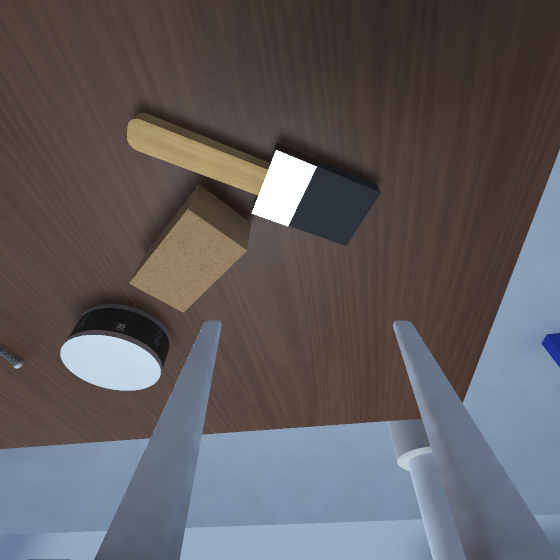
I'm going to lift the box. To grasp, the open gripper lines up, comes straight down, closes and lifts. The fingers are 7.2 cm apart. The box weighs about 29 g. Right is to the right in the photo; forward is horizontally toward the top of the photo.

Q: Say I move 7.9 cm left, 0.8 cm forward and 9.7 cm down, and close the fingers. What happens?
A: It slips out as the fingers close.

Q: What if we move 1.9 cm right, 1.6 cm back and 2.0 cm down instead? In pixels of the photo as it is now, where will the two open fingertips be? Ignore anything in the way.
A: [269, 315] and [414, 315]

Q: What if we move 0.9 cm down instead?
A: [223, 308] and [388, 308]

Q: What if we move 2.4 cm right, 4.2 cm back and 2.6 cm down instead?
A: [278, 338] and [406, 338]

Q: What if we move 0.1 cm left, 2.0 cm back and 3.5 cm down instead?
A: [233, 300] and [366, 300]

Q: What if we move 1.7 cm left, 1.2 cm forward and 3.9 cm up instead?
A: [141, 393] and [380, 394]

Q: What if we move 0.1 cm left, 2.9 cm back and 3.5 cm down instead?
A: [234, 310] and [363, 311]

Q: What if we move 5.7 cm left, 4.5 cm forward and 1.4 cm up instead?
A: [2, 256] and [246, 256]
